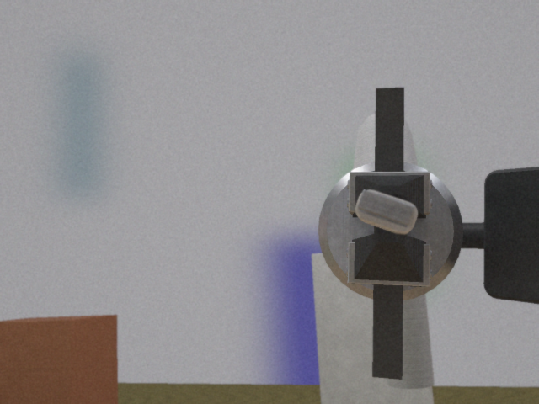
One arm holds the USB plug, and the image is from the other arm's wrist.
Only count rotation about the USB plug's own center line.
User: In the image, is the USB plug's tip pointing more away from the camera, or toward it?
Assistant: Toward
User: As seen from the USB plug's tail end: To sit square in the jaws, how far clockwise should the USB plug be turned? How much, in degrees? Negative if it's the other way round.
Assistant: 18.5
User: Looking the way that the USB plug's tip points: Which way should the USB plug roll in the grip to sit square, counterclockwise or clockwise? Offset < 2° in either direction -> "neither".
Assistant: Clockwise
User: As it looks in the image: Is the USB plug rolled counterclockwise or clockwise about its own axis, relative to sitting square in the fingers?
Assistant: Clockwise
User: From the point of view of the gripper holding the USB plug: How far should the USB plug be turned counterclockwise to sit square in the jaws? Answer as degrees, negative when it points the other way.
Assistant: -18.5
